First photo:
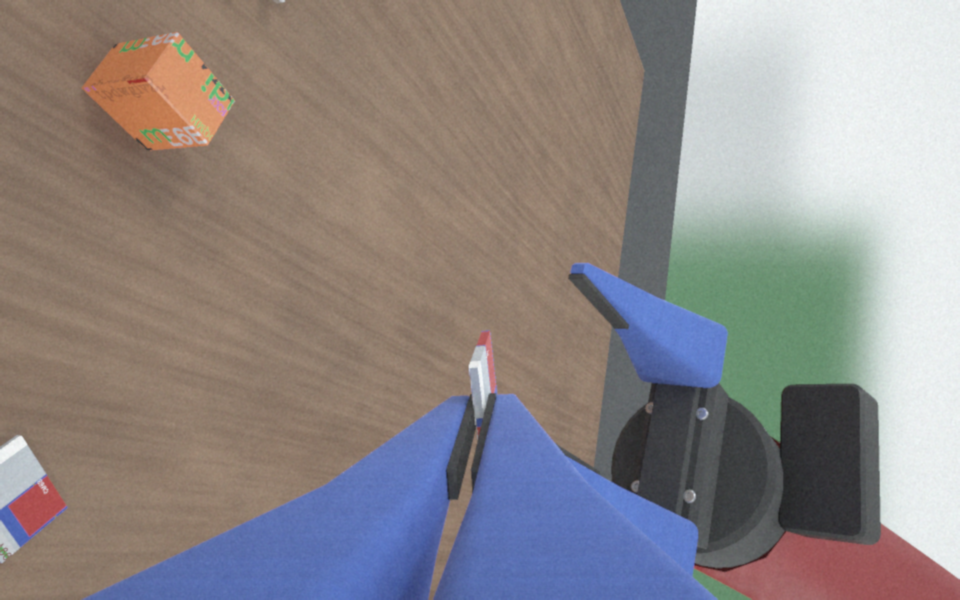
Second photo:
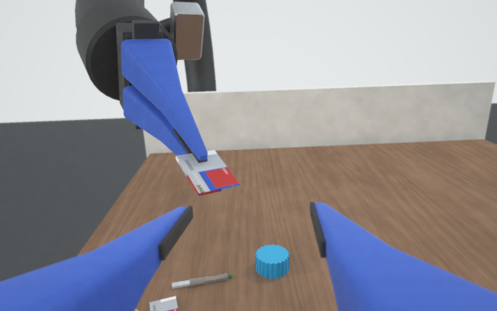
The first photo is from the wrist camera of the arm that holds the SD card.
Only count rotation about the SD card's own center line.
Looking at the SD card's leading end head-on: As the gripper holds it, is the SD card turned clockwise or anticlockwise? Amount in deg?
3.0 deg clockwise
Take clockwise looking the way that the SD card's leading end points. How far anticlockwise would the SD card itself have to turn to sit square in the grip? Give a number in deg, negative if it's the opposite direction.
-3.0
